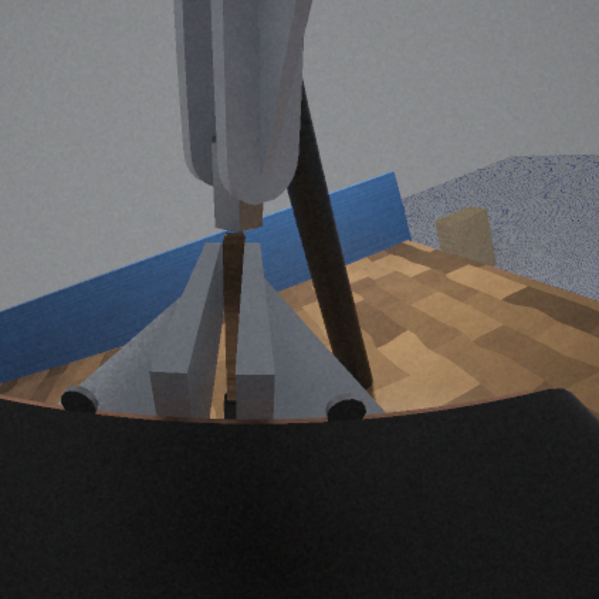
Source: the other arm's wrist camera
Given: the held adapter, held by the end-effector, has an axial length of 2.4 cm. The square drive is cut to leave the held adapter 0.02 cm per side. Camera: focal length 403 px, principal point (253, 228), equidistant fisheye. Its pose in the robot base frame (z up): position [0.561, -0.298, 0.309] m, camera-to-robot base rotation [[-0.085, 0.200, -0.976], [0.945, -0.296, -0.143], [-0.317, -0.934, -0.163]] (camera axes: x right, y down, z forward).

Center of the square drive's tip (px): (234, 233)
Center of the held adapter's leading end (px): (238, 221)
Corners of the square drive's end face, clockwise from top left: (225, 232), (243, 232), (243, 235), (224, 235)
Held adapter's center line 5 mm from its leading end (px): (238, 205)
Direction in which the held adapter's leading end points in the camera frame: [0.01, 0.91, 0.42]
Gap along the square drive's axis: 3.6 mm
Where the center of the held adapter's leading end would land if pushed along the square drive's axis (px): (238, 234)
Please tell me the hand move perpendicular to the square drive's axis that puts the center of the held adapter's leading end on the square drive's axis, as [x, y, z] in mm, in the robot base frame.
[-0.2, -1.2, 0.4]
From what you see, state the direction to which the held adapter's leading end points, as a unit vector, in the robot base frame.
[-0.23, -0.32, -0.92]
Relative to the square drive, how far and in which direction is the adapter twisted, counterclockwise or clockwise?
It's twisted 26° clockwise.
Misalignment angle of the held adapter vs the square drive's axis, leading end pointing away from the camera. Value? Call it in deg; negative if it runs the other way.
13
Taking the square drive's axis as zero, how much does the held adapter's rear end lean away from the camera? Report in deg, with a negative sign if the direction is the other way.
-13
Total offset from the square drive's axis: 1.3 mm
